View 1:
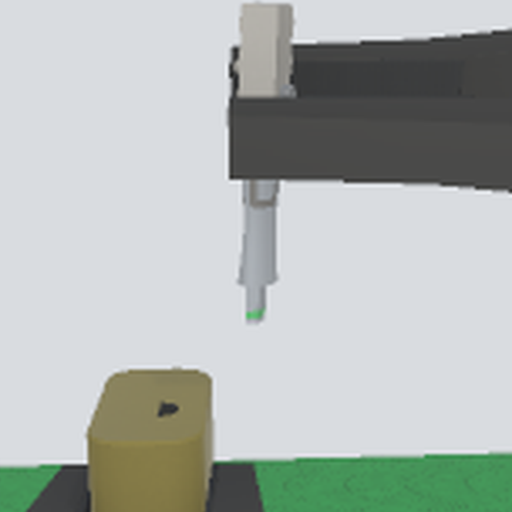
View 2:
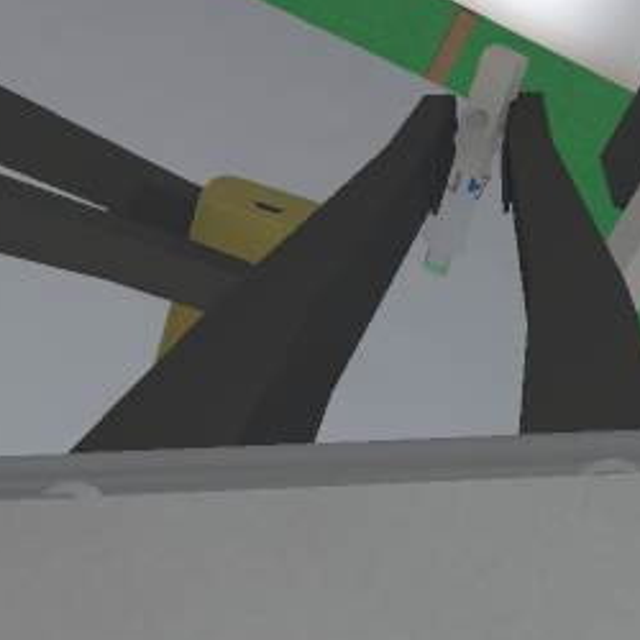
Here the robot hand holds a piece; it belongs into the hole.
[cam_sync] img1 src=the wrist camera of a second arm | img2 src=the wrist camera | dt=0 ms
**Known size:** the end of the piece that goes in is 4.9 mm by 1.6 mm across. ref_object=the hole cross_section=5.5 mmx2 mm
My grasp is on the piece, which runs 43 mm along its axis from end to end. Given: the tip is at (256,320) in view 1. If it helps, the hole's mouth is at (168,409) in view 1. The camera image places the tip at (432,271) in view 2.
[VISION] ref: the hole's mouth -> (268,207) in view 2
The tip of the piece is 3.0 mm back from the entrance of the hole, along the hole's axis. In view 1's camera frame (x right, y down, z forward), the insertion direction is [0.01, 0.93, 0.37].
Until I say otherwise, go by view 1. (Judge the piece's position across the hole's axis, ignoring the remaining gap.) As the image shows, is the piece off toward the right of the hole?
Yes
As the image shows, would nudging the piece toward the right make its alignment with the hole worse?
Yes
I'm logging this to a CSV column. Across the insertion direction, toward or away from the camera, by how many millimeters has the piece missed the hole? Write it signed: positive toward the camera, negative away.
-31.7
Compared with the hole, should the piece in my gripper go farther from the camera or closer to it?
It should go closer to the camera.
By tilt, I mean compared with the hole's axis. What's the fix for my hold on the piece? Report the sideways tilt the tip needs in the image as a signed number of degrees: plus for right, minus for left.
3°
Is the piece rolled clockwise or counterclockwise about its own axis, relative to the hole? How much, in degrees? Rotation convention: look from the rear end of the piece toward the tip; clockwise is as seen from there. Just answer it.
clockwise, 20°
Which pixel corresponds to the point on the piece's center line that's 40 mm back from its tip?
(266,30)
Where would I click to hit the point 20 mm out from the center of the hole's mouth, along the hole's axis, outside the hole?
(161,248)
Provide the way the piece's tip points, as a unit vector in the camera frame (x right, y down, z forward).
[-0.04, 0.92, 0.38]
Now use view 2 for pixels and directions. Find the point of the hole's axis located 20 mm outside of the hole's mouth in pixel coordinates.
(297,111)
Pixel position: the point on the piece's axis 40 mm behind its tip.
(501,70)
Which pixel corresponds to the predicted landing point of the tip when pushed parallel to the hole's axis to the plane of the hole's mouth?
(427,285)
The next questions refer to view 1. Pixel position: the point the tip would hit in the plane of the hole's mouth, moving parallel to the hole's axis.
(256,340)
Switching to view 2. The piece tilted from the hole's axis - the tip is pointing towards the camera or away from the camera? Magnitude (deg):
away, 3°
